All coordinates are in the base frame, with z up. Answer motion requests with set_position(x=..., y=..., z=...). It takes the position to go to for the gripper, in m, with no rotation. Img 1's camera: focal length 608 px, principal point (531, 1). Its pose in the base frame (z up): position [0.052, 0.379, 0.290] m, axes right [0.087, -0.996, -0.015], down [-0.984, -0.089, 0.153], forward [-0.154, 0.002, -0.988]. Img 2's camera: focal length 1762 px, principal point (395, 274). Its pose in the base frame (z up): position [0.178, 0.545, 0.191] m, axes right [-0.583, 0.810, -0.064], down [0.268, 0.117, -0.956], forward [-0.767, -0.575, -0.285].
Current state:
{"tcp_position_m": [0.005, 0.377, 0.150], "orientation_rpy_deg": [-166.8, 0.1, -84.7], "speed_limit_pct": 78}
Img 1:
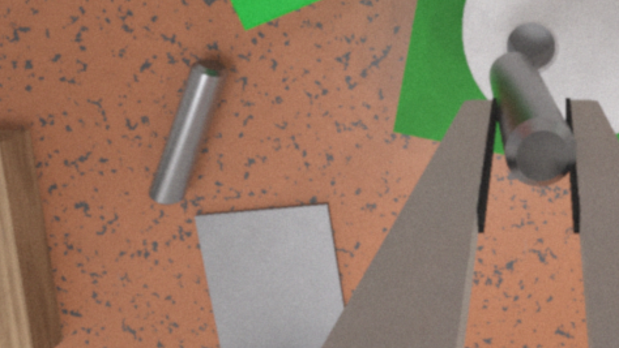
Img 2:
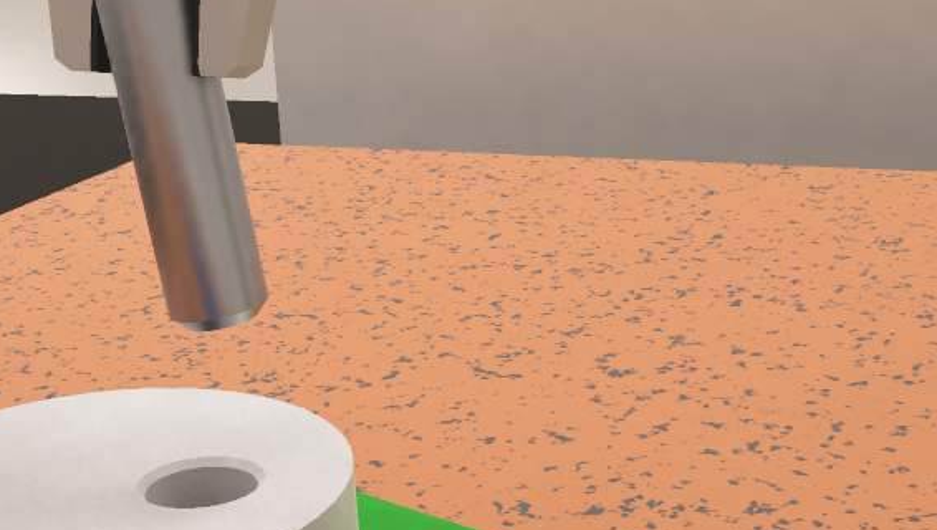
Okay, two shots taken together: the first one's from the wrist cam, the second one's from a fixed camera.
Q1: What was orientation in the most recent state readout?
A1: [-166.8, 0.1, -84.7]

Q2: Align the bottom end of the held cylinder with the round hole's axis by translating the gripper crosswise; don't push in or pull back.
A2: set_position(x=0.008, y=0.372, z=0.150)
